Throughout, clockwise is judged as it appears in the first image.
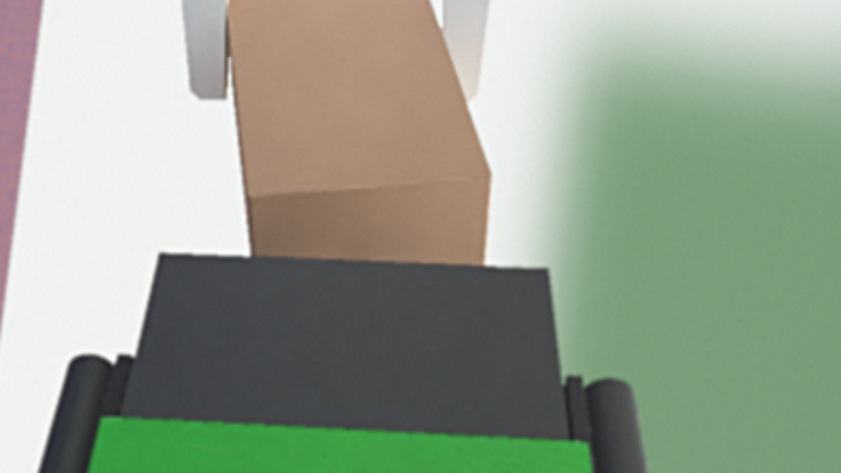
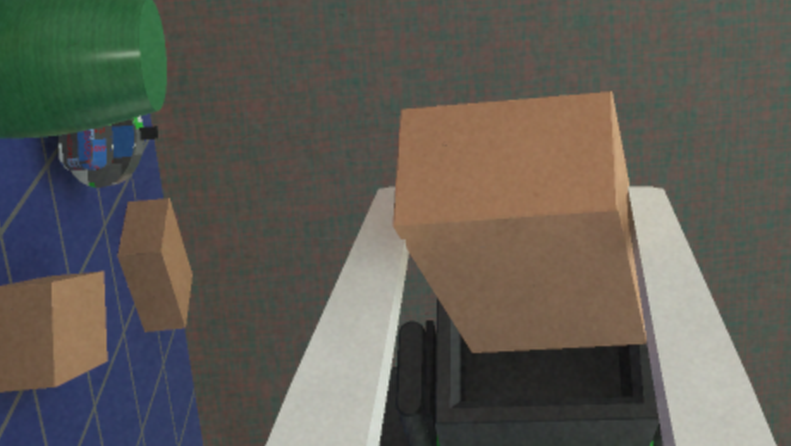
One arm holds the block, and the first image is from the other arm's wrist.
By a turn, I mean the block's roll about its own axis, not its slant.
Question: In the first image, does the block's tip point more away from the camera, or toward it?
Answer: toward
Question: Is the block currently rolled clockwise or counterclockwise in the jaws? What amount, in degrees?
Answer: 0 degrees
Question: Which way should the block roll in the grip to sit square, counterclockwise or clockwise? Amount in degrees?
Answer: 0 degrees
